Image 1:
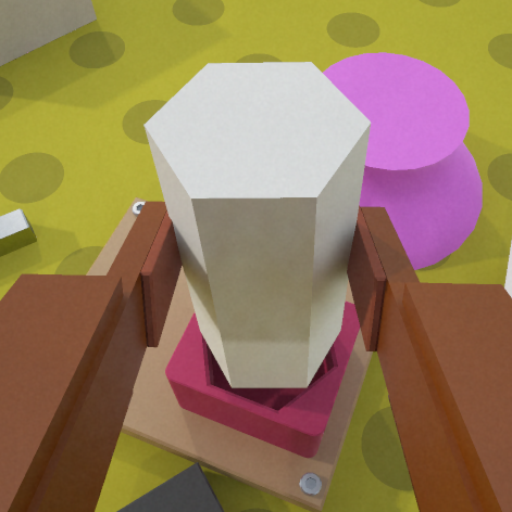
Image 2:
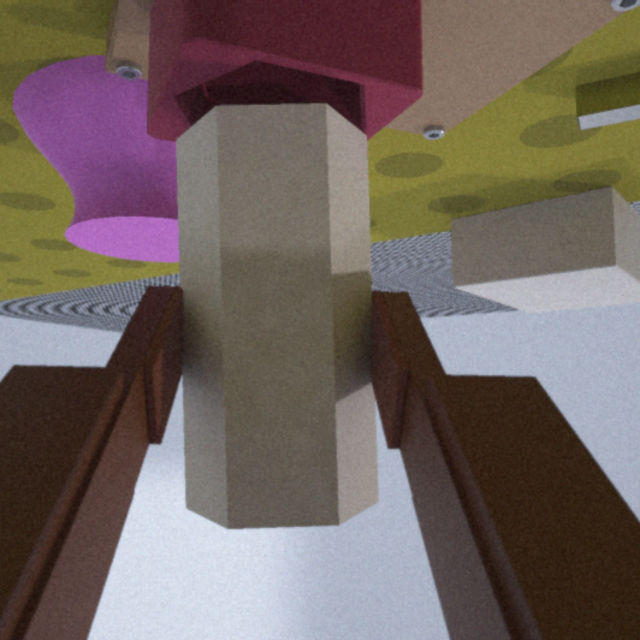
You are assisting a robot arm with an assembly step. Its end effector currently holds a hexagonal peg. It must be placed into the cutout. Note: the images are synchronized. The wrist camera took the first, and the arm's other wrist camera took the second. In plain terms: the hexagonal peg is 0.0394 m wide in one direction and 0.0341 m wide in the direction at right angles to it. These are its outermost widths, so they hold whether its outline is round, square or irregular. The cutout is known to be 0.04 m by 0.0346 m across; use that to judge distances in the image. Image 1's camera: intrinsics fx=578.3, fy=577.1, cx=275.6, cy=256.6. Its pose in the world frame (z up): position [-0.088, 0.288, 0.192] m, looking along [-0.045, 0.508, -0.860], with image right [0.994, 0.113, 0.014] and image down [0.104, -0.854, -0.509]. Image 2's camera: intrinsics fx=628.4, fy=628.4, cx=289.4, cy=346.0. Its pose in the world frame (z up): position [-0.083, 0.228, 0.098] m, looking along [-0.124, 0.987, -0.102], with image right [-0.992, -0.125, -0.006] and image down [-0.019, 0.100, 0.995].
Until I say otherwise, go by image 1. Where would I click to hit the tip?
(270, 330)
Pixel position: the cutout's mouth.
(267, 340)
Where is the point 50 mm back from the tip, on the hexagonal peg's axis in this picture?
(262, 216)
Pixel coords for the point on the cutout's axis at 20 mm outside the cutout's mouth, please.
(267, 310)
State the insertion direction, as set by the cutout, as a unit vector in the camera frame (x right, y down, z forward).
[-0.01, 0.51, 0.86]
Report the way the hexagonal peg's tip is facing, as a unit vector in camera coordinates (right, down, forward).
[0.02, 0.58, 0.82]
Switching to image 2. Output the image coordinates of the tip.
(271, 137)
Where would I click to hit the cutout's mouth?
(275, 116)
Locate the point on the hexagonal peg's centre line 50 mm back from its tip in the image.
(278, 380)
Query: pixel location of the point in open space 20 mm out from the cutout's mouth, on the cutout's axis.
(274, 212)
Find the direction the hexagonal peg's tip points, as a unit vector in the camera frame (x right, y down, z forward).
[-0.03, -1.00, 0.02]
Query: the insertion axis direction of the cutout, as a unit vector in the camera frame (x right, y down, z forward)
[0.01, -0.99, 0.10]
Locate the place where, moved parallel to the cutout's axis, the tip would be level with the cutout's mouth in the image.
(272, 120)
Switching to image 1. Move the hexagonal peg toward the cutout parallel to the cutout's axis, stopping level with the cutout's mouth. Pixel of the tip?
(270, 335)
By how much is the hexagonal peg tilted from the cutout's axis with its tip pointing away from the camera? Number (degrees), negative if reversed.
-5
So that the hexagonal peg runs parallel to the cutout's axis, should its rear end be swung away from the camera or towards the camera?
towards
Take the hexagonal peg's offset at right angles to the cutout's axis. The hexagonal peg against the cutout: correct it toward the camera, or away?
toward the camera
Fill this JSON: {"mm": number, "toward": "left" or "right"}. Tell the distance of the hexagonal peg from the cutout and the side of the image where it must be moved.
{"mm": 0.7, "toward": "left"}
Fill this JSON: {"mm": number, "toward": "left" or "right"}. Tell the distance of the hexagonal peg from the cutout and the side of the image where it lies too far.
{"mm": 0.7, "toward": "right"}
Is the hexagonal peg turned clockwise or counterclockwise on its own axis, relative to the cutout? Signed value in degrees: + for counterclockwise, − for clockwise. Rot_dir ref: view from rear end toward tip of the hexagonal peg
21
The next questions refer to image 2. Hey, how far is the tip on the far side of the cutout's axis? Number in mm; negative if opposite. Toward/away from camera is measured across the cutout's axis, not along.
1.6
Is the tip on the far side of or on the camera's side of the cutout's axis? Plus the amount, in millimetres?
far side, 1.6 mm
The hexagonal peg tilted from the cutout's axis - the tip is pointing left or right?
left
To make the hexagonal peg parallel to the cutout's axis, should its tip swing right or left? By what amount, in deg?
right, 2°
